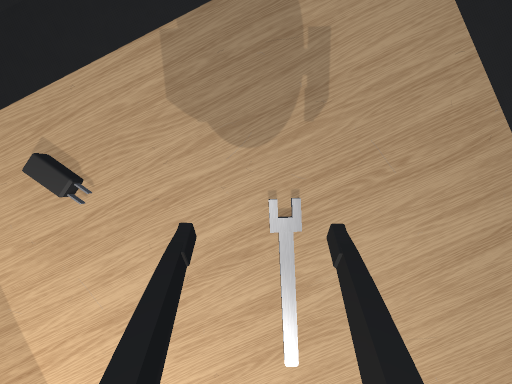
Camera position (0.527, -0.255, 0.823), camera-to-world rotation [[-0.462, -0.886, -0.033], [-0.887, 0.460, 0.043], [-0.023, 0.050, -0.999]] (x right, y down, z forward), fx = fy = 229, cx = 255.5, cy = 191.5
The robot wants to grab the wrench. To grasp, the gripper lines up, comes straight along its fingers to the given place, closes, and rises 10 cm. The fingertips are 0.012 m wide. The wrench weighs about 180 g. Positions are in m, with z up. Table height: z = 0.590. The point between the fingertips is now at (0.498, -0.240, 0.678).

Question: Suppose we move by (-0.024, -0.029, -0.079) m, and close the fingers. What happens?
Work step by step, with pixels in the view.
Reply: Open fingertips: (255, 220) and (342, 221)
Their height above the table: 0.009 m
Way in: clear.
The fingers overlap it by 0.004 m from their tips.
Width at the pads: 0.031 m
Once gripped, the pads press on it head-on.
Weight: about 180 g
Center of mass: (287, 275)
The pads can hold that.
Answer: It's held firmly, and lifts cleanly.

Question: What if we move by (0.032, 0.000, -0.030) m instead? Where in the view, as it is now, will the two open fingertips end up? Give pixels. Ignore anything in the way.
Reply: (186, 184) and (297, 185)

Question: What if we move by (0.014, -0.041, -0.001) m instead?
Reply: (241, 181) and (375, 181)
